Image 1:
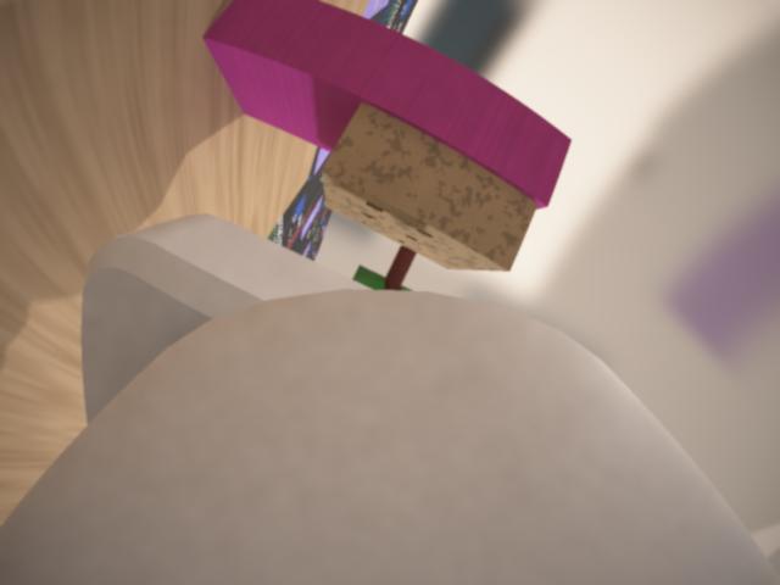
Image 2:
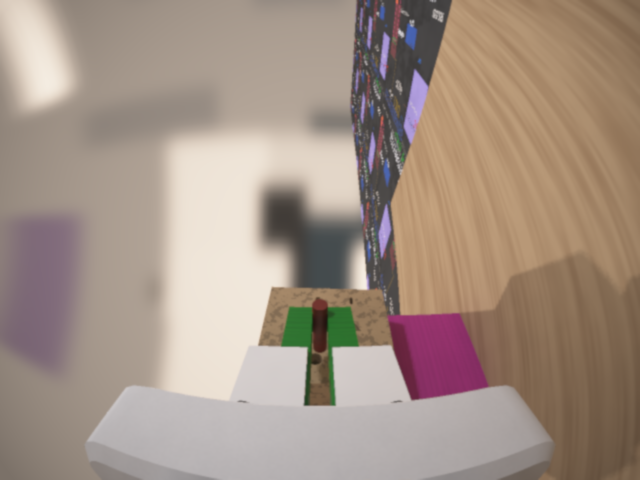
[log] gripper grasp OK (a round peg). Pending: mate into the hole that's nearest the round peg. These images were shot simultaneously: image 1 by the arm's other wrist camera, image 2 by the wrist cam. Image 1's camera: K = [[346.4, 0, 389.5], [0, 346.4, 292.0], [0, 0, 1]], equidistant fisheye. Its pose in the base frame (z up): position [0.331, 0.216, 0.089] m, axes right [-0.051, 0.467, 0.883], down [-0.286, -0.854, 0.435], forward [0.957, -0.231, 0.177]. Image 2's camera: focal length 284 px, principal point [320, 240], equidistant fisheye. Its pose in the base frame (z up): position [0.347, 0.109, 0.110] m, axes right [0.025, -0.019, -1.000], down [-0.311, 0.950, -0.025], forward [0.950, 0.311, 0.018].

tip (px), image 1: [408, 249]
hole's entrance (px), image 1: [424, 233]
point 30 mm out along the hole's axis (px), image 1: [389, 304]
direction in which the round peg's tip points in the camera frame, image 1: [0.43, -0.90, 0.00]
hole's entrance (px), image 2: [315, 358]
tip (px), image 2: [319, 347]
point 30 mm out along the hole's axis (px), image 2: [315, 322]
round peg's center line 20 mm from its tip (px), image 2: [319, 322]
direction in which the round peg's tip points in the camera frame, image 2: [0.00, 0.85, 0.53]
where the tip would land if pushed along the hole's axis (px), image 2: [319, 356]
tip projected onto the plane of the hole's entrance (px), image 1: [417, 230]
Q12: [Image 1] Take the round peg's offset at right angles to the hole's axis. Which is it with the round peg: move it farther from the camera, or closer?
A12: Move it closer to the camera, 1.3 mm.
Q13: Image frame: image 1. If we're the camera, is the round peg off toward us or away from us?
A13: away from us
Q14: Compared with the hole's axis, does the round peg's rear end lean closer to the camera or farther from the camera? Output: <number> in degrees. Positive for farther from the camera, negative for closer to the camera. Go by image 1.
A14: 0.1
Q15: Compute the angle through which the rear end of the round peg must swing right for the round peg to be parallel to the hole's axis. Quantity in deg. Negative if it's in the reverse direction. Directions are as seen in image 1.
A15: -0.7
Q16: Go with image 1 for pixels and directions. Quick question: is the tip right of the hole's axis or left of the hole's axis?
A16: left
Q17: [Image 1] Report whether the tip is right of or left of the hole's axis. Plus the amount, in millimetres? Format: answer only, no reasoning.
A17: 2.7 mm left
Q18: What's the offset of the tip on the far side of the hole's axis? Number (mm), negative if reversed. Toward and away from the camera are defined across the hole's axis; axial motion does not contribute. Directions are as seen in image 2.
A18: 1.7
